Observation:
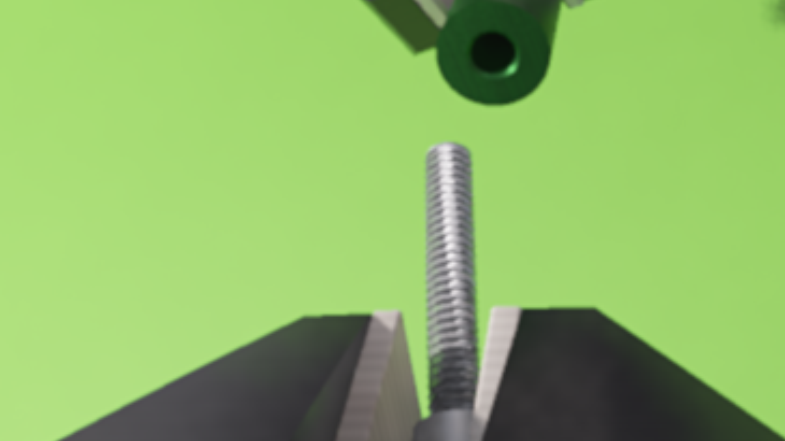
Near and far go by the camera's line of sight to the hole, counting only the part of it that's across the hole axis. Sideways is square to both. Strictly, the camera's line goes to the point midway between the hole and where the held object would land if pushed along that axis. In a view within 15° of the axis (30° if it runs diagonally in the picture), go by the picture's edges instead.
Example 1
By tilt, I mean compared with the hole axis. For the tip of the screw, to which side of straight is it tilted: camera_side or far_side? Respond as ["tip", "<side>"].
["tip", "camera_side"]
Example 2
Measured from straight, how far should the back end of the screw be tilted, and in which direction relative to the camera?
18°, toward the camera
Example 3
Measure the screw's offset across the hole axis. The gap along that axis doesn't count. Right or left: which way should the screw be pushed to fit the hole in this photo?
It should be pushed to the right.
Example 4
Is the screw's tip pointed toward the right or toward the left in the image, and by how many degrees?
Toward the left, 13°
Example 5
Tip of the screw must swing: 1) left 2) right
2
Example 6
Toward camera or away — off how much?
2.9 mm away from the camera.
